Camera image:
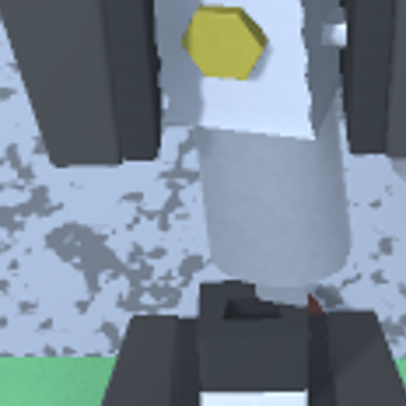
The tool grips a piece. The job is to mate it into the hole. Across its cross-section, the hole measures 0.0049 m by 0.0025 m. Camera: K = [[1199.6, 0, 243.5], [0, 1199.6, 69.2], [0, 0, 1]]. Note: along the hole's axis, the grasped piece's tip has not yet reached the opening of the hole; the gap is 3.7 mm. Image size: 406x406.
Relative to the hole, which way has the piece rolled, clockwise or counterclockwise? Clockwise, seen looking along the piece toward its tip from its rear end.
clockwise
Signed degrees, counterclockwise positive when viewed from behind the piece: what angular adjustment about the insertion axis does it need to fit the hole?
+20
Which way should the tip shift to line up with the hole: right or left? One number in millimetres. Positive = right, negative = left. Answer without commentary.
-2.8
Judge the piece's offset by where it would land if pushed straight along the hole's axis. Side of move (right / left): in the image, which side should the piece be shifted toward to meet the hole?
Left
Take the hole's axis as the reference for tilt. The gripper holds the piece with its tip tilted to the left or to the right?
The tip is tilted to the right.
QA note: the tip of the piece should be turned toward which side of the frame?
Left
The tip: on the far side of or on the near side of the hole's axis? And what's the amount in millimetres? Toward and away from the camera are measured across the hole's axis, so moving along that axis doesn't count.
2.5 mm to the near side
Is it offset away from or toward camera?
Toward
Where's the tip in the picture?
(286, 295)
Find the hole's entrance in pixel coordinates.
(252, 307)
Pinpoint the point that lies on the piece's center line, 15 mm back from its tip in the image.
(268, 146)
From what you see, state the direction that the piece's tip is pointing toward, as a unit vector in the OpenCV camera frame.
[0.10, 0.83, 0.54]
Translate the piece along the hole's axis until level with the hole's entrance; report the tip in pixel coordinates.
(286, 328)
